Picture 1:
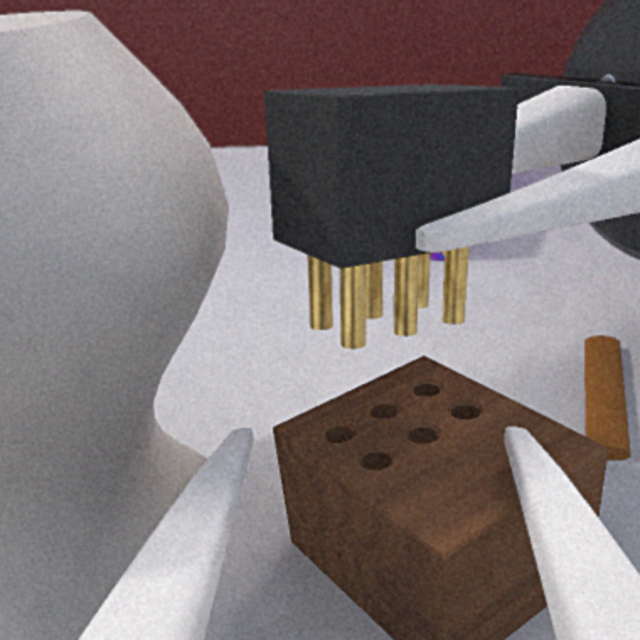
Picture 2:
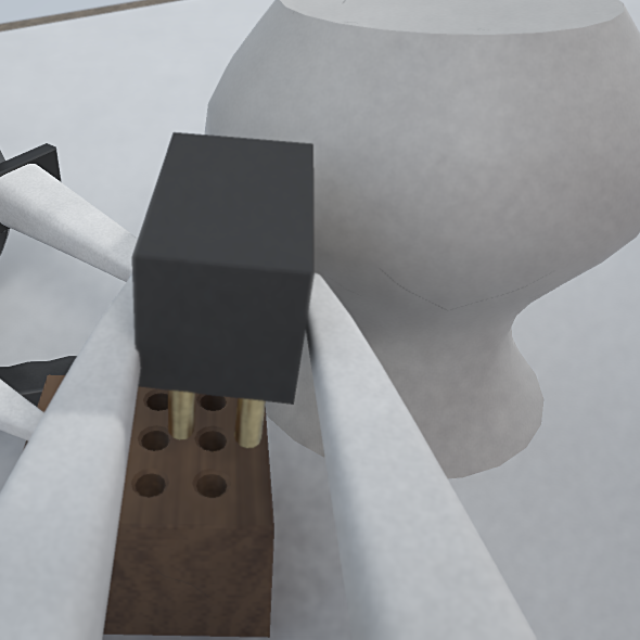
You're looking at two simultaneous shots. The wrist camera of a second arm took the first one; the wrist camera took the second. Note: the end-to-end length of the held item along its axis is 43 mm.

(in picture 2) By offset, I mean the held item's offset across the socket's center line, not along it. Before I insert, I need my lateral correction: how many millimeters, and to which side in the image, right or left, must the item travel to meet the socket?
7.7 mm, left
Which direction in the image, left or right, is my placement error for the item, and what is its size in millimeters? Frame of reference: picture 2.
Right, 7.7 mm
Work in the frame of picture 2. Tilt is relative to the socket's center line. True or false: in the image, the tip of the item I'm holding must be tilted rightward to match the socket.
True
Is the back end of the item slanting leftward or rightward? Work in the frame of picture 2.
It slants rightward.
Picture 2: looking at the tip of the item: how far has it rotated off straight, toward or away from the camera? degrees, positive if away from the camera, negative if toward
+7°
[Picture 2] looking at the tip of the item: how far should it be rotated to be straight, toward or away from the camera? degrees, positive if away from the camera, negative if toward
-7°
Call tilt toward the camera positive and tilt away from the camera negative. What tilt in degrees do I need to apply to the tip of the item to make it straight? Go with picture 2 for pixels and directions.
+7°
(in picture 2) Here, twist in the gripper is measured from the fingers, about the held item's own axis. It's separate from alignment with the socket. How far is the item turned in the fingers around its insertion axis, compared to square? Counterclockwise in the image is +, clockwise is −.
-6°
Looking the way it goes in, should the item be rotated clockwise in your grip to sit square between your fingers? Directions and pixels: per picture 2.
No
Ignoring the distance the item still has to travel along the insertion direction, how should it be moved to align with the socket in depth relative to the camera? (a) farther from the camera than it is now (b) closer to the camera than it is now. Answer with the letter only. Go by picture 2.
a
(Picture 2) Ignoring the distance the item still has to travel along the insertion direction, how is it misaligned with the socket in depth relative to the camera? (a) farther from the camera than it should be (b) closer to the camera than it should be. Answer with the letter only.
b
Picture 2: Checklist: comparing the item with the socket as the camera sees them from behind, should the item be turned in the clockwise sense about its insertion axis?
No
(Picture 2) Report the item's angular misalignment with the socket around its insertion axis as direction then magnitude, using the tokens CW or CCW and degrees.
CW 5
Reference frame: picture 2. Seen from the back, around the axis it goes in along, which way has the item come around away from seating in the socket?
Clockwise
